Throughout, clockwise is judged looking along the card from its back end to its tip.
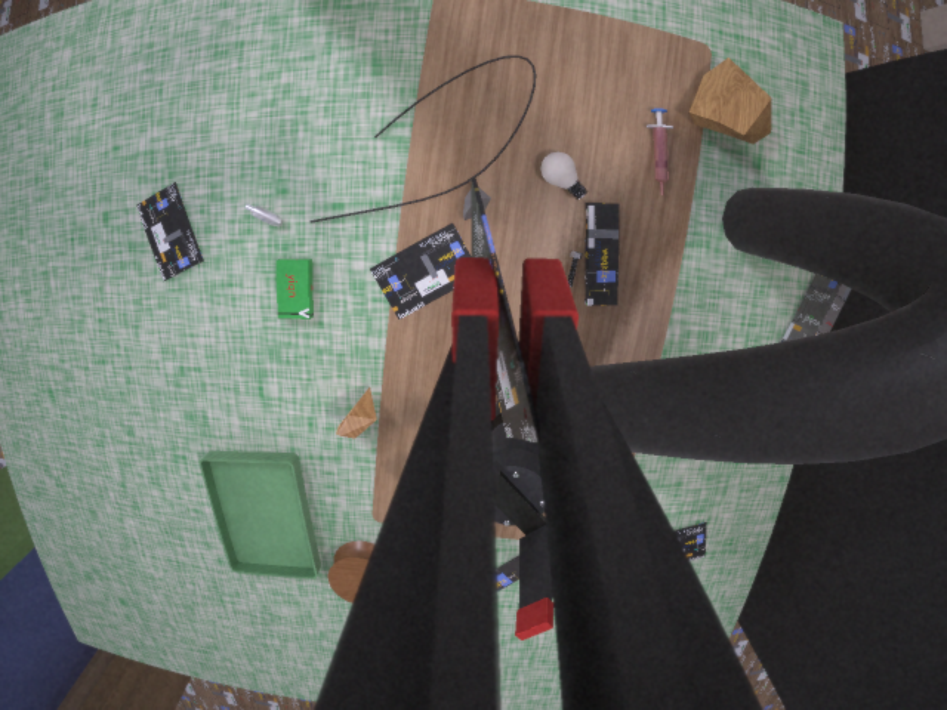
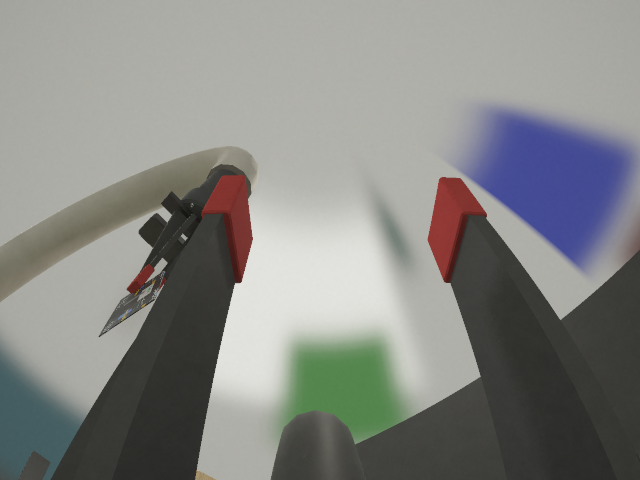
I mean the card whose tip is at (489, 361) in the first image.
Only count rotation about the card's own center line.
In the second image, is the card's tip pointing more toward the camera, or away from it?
toward
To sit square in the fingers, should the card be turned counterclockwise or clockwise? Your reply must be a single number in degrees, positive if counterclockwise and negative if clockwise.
-13
